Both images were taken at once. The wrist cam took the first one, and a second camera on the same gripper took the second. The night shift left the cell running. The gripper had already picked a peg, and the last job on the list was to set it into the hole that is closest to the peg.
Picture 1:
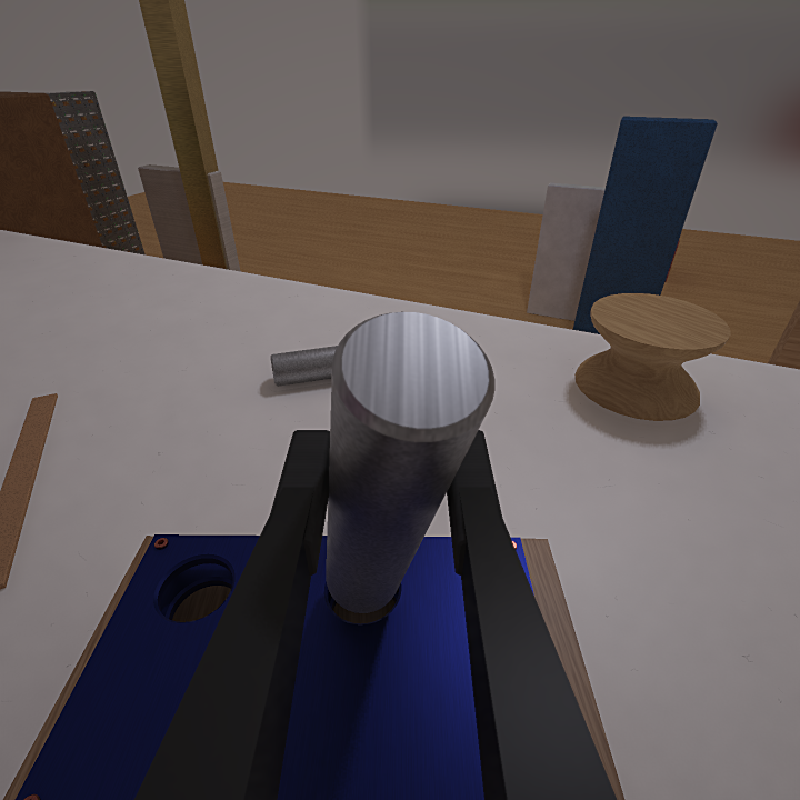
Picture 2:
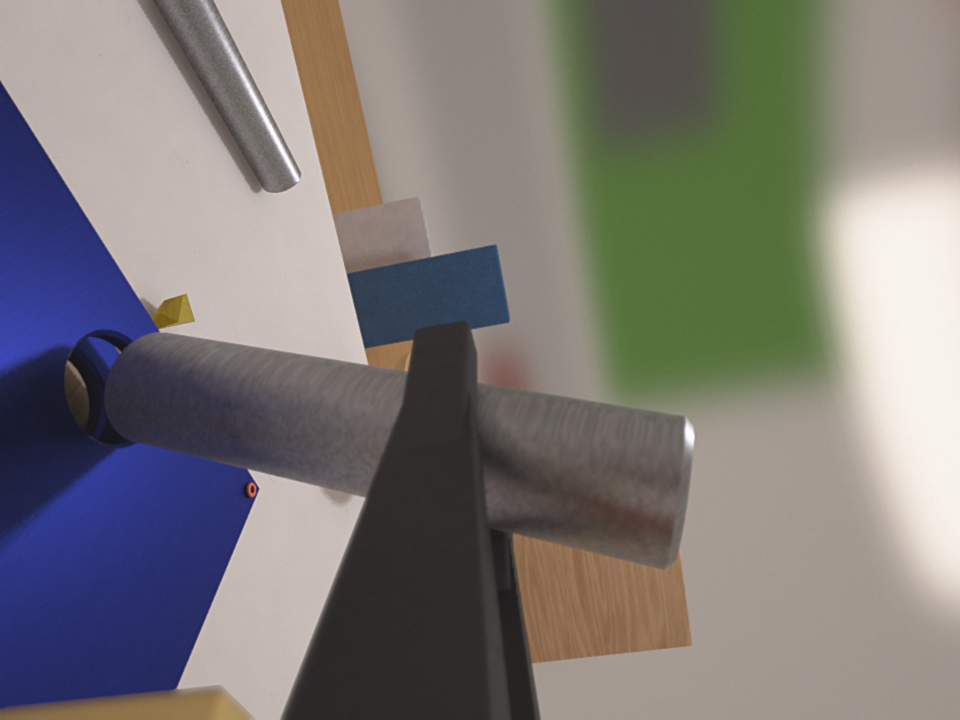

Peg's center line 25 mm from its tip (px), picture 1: (368, 554)
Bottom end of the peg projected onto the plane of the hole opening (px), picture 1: (364, 591)
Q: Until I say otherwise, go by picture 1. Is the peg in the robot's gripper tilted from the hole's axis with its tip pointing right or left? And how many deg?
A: 5 degrees left
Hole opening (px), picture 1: (363, 587)
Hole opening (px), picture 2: (116, 388)
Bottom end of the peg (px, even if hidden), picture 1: (363, 574)
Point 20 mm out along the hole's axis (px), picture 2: (187, 375)
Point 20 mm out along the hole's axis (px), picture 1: (360, 556)
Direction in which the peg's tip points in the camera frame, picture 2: [-0.94, -0.14, 0.30]
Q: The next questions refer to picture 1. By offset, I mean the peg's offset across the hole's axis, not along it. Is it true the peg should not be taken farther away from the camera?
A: No
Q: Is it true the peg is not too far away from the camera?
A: Yes
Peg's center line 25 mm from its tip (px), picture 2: (232, 402)
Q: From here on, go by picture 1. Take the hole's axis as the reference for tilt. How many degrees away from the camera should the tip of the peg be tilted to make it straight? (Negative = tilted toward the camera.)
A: -20°
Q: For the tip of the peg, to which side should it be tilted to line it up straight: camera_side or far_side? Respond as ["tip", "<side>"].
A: ["tip", "camera_side"]
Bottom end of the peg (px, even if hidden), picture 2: (152, 386)
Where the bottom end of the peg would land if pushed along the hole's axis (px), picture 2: (114, 393)
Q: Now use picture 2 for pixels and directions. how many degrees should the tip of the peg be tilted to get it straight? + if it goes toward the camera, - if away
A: +13°
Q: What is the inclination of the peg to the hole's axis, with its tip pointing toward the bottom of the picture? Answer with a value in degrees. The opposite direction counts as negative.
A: -17
